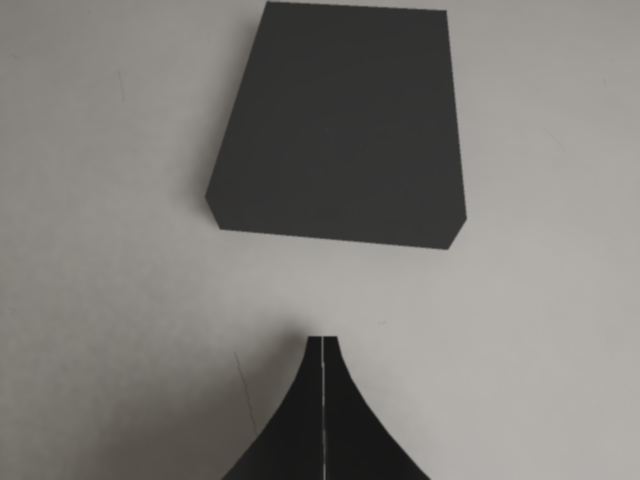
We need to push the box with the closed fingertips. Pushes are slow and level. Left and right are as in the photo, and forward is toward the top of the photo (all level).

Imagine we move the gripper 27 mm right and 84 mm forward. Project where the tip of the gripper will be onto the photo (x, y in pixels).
(380, 163)

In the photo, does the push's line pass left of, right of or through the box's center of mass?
Right of it

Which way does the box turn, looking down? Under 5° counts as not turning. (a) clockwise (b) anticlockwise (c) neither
b

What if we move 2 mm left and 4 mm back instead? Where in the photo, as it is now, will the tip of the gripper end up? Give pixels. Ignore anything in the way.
(318, 356)
